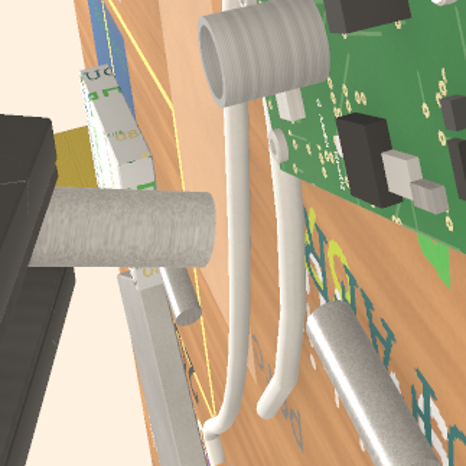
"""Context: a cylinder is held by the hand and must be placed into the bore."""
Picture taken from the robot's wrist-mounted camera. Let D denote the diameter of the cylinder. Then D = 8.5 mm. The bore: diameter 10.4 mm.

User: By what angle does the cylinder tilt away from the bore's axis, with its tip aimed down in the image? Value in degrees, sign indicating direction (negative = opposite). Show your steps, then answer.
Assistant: Tip at (204, 229)
10 mm back along its center line: (118, 227)
If it were straight, that would be at (118, 256)
The difference has a component of 28.0 px up in the image
At about 9.05 px/mm, that's 28.0 / 9.05 = 3.1 mm
Its back end leans asin(3.1 / 10) = 18° that way, so its tip points down in the image
Final answer: 18
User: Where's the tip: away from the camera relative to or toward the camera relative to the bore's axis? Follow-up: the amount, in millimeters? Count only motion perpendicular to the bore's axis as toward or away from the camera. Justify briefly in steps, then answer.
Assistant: Tip at (204, 229), bore at (211, 62)
Gap along the axis ≈ 9.0 mm
Pushed straight in, it lands at (277, 207)
Its miss has a component of 29.9 px toward the camera
Scale that way ≈ 1.73 px/mm
Offset = 29.9 / 1.73 = 17.3 mm
Final answer: toward, 17.3 mm
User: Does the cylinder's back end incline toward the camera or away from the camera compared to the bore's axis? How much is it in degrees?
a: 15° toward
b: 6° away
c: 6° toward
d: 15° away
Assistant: c
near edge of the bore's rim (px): (218, 57)
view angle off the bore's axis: 78°
